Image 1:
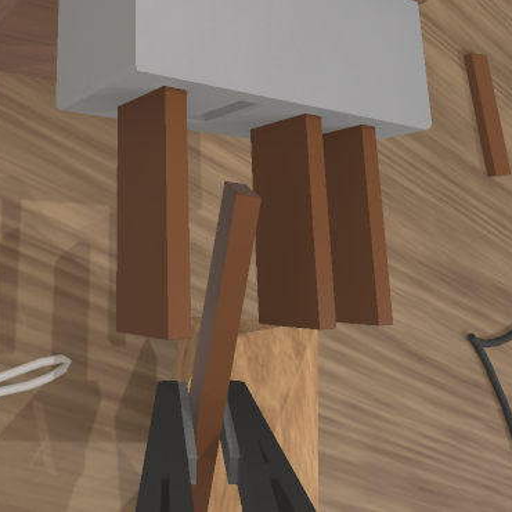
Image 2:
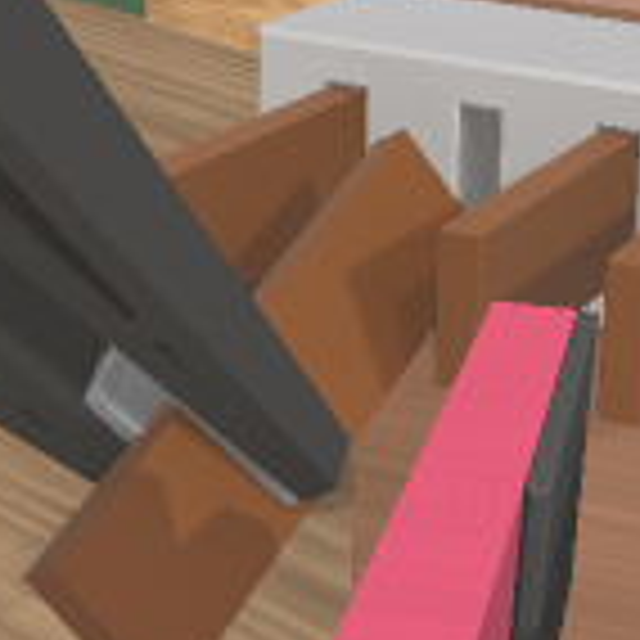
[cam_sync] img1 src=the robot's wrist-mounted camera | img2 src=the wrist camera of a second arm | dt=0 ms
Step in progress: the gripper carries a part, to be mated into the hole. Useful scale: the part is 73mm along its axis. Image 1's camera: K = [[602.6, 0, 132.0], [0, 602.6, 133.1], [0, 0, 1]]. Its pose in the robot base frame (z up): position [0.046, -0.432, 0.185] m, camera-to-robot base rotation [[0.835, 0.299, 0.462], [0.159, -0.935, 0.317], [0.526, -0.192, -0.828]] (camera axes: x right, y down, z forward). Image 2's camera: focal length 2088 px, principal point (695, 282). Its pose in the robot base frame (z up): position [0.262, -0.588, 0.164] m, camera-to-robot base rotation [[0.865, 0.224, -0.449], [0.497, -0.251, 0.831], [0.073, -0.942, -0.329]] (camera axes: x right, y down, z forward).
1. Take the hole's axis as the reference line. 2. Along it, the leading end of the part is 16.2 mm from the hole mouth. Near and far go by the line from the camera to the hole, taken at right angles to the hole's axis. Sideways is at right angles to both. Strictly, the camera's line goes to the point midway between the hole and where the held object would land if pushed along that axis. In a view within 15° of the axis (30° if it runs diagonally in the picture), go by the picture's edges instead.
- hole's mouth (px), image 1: (222, 113)
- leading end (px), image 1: (241, 188)
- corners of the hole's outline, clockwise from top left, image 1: (186, 120), (240, 101), (261, 105), (205, 123)
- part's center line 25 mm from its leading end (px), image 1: (221, 307)
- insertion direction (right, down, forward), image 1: [0.00, -0.97, 0.23]
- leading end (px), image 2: (434, 192)
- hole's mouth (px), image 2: (475, 179)
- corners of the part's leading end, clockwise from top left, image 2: (375, 140), (405, 127), (491, 243), (461, 255)
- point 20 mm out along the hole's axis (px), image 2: (401, 221)
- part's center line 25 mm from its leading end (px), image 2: (338, 321)
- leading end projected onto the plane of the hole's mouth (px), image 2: (492, 159)
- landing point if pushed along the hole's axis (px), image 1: (238, 111)

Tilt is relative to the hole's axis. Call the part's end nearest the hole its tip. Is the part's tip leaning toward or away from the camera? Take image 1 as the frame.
It's leaning toward the camera.

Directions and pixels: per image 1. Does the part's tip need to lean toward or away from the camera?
It needs to lean away from the camera.

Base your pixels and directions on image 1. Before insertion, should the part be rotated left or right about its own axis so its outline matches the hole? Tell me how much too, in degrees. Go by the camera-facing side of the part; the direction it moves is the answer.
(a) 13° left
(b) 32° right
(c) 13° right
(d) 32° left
b

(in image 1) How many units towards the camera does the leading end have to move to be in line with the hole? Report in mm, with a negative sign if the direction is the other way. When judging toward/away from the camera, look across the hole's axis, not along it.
-0.7

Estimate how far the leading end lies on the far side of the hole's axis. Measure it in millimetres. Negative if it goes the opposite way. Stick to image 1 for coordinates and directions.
-0.7

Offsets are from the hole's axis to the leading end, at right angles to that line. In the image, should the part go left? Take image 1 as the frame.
Yes
